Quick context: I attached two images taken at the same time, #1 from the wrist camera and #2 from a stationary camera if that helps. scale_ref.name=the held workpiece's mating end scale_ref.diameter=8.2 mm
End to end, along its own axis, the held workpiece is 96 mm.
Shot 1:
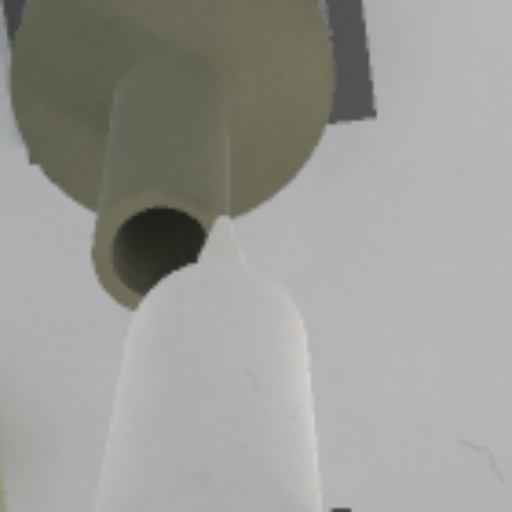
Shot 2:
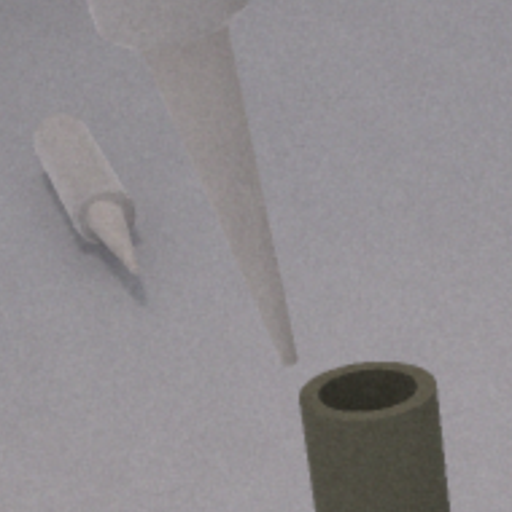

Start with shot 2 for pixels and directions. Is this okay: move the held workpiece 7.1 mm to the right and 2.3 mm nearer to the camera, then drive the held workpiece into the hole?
No. Swing the held workpiece's rear end 8° to the right and 7° further from the camera, pivoting on its leading end. Then make that move, and guide it straight in.
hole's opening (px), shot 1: [161, 253]
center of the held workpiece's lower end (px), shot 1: [223, 223]
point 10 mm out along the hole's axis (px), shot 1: [157, 302]
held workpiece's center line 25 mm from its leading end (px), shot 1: [219, 302]
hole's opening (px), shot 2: [367, 390]
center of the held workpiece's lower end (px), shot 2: [289, 361]
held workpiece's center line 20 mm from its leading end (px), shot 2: [230, 180]
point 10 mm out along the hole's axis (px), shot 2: [355, 294]
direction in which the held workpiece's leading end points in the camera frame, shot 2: [0.17, 0.76, 0.62]
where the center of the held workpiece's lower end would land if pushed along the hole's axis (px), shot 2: [293, 388]
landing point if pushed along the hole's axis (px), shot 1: [223, 210]
